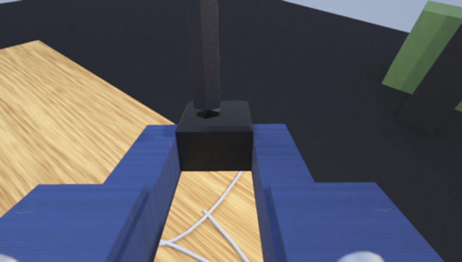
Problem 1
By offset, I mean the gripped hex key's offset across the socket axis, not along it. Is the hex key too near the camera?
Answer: Yes
